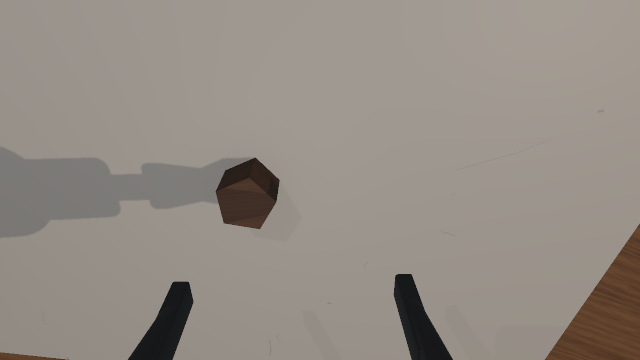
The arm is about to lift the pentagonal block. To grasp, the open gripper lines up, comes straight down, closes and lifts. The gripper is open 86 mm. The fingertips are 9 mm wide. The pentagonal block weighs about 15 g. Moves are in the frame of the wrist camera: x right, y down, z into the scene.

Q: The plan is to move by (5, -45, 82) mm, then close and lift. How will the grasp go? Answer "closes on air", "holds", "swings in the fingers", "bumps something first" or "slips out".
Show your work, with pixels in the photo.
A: Open fingertips: (242, 183) and (376, 179)
Their height above the table: 10 mm
Way in: a finger hits the pentagonal block at (237, 206).
Answer: bumps something first
